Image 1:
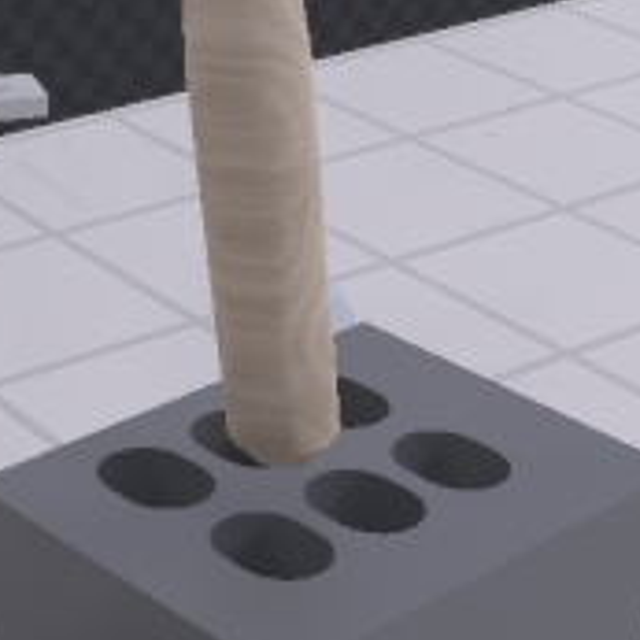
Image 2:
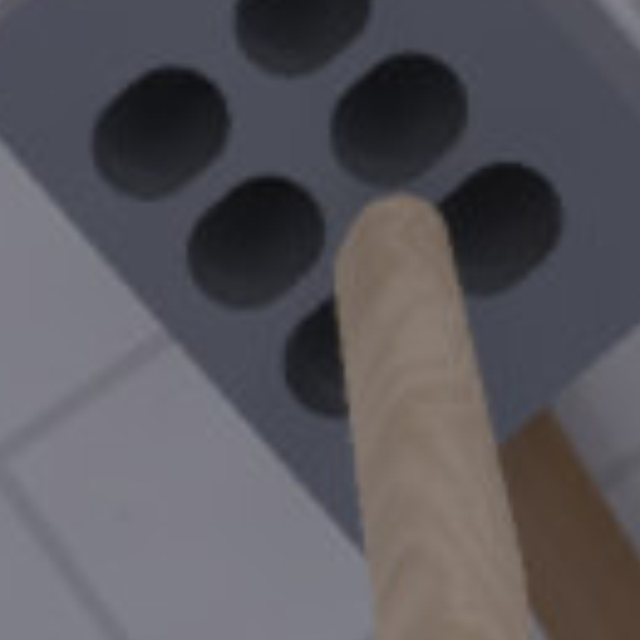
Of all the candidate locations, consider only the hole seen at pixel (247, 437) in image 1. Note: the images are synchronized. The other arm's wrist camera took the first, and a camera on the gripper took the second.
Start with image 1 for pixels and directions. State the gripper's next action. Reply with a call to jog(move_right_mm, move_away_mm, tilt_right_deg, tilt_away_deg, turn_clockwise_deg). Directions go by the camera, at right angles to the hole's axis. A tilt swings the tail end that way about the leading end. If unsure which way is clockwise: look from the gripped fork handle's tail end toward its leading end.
jog(-5.2, 15.1, 8, 8, 24)

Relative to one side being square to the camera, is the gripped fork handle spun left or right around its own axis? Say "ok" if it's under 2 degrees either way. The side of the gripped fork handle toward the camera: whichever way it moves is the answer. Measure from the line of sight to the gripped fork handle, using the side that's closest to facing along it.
Left
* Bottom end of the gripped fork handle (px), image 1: (285, 451)
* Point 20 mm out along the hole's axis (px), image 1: (255, 307)
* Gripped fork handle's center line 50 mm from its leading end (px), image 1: (252, 107)
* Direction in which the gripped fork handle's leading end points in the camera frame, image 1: [0.14, 0.75, 0.65]
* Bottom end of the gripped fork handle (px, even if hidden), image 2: (386, 235)
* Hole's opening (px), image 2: (256, 242)
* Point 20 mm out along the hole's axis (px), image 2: (238, 323)
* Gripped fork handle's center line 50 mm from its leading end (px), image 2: (442, 558)
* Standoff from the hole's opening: 6.6 mm
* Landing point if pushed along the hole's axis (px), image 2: (388, 210)
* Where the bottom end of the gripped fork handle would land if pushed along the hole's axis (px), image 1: (282, 495)
